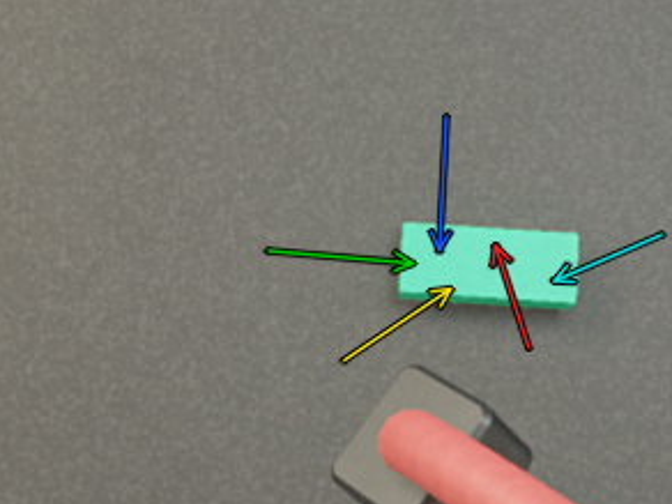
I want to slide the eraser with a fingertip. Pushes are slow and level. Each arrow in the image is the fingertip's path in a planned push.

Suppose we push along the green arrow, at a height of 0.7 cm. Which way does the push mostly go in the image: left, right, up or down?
right

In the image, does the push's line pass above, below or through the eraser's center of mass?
Through it

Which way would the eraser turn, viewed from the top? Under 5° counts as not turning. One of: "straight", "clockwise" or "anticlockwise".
straight
